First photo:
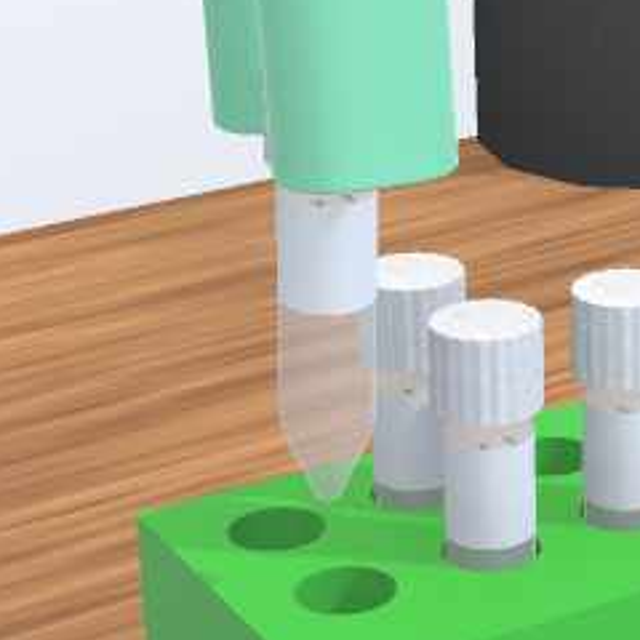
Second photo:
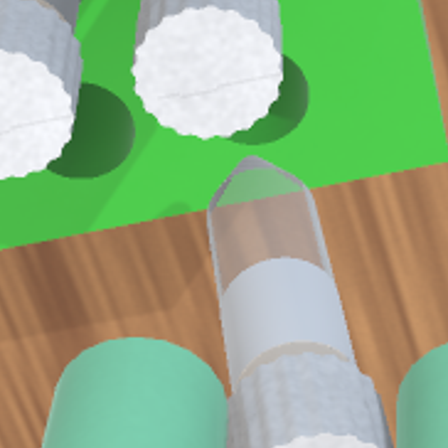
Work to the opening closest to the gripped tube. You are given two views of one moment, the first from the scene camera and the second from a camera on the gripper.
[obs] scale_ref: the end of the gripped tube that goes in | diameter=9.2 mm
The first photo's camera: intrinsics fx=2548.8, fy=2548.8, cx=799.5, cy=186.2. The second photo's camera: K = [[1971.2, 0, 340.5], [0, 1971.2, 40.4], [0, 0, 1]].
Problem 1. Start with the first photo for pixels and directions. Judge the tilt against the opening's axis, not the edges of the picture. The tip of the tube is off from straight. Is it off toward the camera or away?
away
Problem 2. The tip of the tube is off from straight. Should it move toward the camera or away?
toward
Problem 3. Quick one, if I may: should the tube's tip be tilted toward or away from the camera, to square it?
Toward
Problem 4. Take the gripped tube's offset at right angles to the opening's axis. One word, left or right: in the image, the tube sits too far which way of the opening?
left
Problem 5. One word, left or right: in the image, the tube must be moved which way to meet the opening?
right
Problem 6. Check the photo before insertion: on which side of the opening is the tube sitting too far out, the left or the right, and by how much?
The left, 1 mm
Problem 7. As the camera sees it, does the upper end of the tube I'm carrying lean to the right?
Yes
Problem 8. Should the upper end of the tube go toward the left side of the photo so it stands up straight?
Yes
